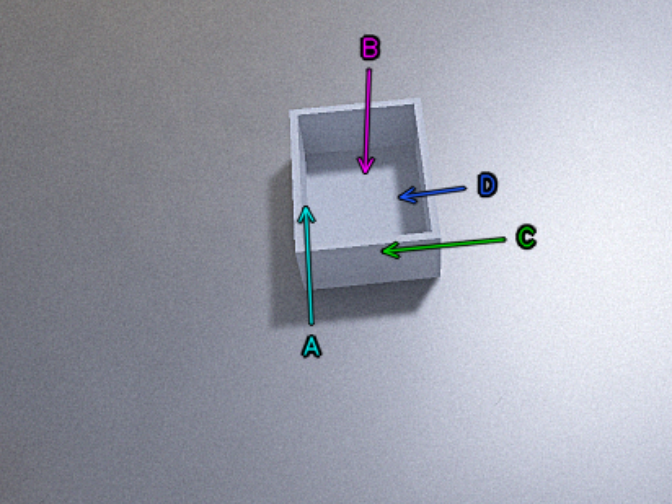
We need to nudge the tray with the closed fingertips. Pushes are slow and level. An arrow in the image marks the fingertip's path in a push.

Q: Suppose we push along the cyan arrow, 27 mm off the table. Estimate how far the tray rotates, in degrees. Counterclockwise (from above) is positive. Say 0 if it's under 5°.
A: -25
